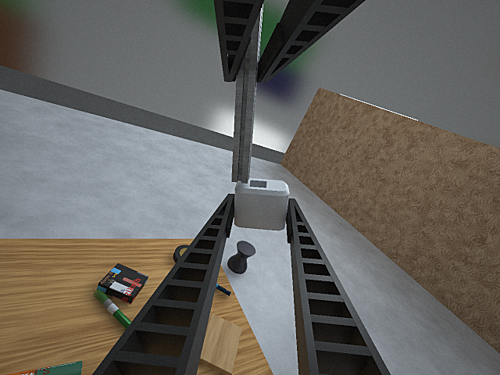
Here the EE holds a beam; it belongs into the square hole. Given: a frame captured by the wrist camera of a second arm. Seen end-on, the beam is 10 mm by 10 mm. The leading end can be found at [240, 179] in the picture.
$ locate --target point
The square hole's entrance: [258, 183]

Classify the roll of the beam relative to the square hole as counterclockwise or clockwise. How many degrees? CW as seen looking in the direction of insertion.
Can't tell exactly from this view: somewhere between 10.0° clockwise and 20.0° counterclockwise. I'd look again from closer, or from another side.

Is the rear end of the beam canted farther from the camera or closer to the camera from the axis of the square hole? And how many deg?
0.1° closer

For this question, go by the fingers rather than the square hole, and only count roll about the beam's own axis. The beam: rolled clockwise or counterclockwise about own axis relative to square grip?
Clockwise

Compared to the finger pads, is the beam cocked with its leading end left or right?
Left

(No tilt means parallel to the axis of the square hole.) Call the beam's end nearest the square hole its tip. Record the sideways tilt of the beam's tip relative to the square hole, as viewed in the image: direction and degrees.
Left, 1.5°

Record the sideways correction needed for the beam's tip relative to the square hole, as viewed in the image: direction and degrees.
Right, 1.5°

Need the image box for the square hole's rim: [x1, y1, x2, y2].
[249, 180, 266, 187]

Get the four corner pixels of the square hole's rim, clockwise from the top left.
[250, 180], [266, 181], [266, 187], [249, 186]

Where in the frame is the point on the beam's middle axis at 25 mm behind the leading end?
[243, 140]

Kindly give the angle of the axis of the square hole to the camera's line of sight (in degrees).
67.0

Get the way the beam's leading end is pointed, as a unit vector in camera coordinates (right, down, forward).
[-0.08, 0.91, 0.41]

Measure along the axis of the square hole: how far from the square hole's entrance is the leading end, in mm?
2 mm

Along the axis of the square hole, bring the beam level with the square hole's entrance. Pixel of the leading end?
[240, 183]
